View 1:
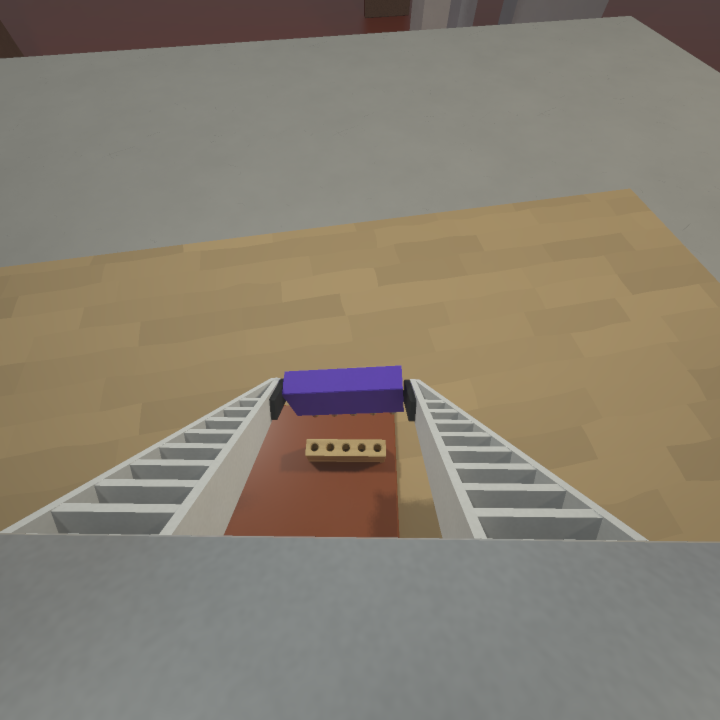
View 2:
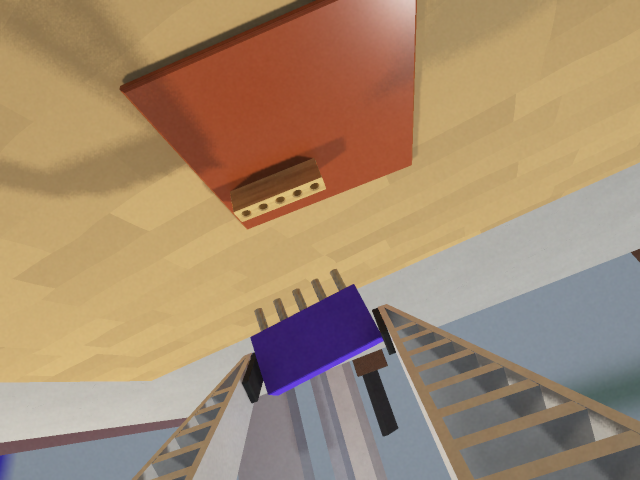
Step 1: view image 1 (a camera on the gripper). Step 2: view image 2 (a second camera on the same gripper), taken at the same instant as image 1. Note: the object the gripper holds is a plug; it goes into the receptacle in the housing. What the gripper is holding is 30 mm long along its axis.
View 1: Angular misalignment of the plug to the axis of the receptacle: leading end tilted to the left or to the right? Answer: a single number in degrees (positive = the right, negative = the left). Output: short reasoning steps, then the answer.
Leading end at (353, 412)
20 mm back along its center line: (345, 391)
If it were straight, that would be at (352, 391)
The difference has a component of 7.0 px to the left
At about 2.76 px/mm, that's 7.0 / 2.76 = 2.5 mm
Its tail end leans asin(2.5 / 20) = 7° that way, so its leading end points to the right
Final answer: +7

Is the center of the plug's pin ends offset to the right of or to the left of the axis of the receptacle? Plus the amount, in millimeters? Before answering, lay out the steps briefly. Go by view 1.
Leading end at (353, 412), receptacle at (345, 447)
Gap along the axis ≈ 40.5 mm
Pushed straight in, it lands at (354, 442)
Its miss has a component of 9.1 px to the right
Scale that way ≈ 1.97 px/mm
Offset = 9.1 / 1.97 = 4.6 mm
Final answer: right, 4.6 mm

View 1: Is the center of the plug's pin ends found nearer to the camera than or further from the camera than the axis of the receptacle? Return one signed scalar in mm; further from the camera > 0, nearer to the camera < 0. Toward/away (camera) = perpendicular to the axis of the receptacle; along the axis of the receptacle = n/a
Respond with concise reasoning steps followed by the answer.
View 1: leading end at (353, 412), receptacle at (345, 447)
View 2: leading end at (295, 290), receptacle at (280, 200)
Let g be the gap along the axis, d the offset away from view 1's camera, and s the offset to the right in view 1
s ≈ 4.6 mm
In view 1 it looks 13.5 mm out along the axis: 0.28 g + 0.96 d - 0.04 s = 13.5
In view 2 it looks 34.0 mm out along the axis: 0.79 g + 0.6 d + 0.16 s = 34.0
Solving: g = 40.2 mm, d = 2.5 mm
Final answer: +2.5

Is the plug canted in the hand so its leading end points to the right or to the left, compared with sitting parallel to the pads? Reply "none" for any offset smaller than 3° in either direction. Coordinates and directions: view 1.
right
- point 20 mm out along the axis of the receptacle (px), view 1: (344, 434)
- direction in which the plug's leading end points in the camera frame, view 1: [0.12, 0.50, 0.86]
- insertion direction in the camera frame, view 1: [0.00, 0.50, 0.86]
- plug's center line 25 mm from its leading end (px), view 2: (322, 353)
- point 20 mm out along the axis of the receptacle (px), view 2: (291, 238)
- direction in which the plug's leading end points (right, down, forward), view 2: [-0.40, -0.77, 0.50]
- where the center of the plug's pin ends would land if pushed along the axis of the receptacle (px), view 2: (273, 207)

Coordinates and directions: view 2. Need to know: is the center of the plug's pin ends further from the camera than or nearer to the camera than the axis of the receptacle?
further

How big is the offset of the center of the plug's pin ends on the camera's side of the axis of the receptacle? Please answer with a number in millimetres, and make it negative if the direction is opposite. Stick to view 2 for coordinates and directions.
-3.6
